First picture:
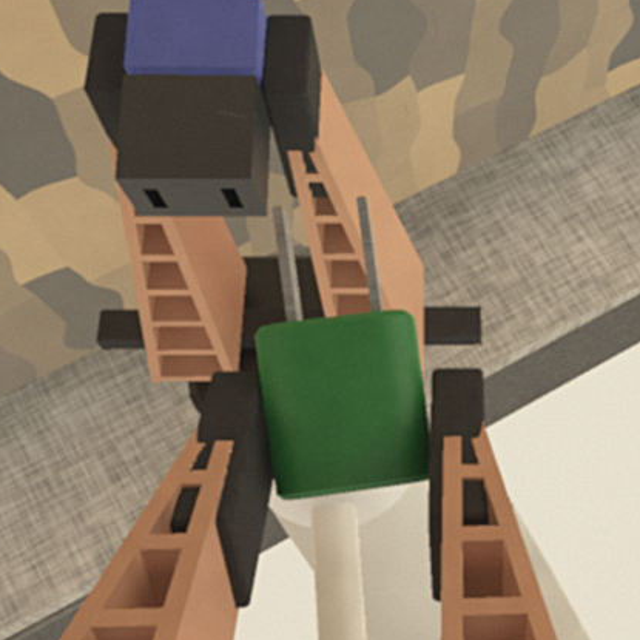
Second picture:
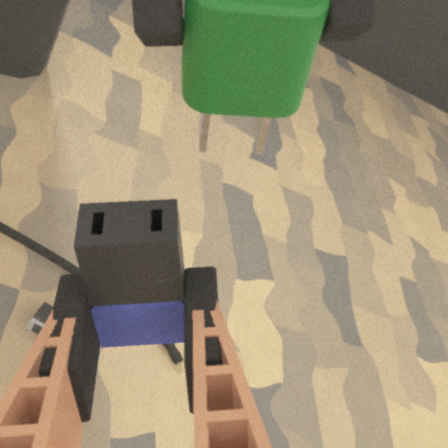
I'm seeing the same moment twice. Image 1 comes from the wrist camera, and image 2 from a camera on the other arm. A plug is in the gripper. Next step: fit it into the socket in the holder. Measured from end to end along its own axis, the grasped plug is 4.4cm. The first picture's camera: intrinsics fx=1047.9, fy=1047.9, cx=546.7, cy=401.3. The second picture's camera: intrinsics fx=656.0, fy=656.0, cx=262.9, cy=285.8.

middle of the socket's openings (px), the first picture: [194, 198]
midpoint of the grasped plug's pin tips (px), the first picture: [321, 204]
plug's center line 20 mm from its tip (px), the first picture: [338, 332]
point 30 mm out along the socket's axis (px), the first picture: [183, 367]
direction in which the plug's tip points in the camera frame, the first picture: [-0.13, -0.99, 0.01]
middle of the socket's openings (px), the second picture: [127, 221]
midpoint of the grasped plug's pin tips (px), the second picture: [230, 143]
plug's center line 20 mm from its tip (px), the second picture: [241, 78]
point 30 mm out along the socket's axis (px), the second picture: [105, 100]
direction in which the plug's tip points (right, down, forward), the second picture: [-0.16, 0.46, 0.87]
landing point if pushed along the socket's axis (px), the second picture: [230, 174]
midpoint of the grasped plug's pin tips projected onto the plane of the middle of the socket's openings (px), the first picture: [322, 154]
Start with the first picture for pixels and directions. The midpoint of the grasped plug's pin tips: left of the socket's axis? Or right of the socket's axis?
right
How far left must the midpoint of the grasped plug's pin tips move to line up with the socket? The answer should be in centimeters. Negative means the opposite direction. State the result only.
+1.98
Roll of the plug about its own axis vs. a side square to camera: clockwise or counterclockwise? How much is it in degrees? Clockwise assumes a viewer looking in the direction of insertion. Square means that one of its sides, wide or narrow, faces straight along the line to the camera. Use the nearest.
5° counterclockwise
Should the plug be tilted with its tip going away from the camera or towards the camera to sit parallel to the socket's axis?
away
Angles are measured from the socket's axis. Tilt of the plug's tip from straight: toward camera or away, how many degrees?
Toward, 13°
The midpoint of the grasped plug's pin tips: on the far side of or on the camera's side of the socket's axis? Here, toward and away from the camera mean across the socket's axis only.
camera's side
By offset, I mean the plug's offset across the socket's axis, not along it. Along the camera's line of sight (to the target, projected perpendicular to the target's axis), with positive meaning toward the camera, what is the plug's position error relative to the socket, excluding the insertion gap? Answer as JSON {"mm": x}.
{"mm": 19.7}
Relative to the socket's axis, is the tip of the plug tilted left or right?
left
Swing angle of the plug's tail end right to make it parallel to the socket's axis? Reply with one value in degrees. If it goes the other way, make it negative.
-10
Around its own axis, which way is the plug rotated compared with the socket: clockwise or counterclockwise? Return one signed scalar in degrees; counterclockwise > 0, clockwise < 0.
0
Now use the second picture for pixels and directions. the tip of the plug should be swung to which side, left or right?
right
